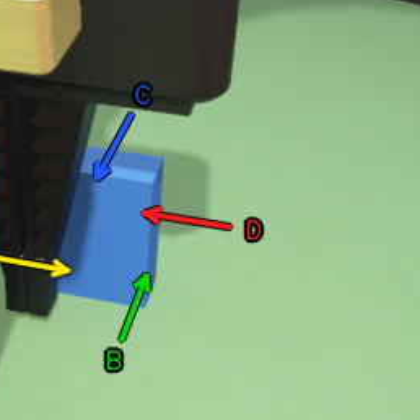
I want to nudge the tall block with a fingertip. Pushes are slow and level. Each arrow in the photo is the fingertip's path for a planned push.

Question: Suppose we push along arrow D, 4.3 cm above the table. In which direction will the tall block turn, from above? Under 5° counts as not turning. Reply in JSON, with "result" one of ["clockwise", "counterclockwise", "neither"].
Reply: {"result": "neither"}
